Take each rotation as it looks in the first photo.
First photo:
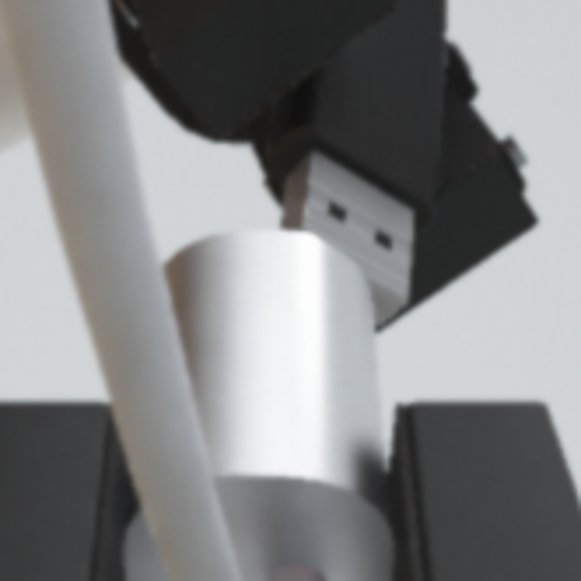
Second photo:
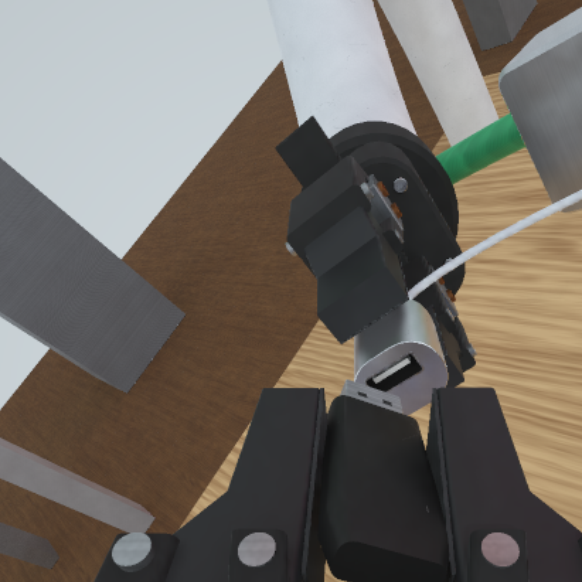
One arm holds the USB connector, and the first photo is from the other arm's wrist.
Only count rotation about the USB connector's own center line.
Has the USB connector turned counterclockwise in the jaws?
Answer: yes
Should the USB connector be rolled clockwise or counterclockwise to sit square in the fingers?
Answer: clockwise
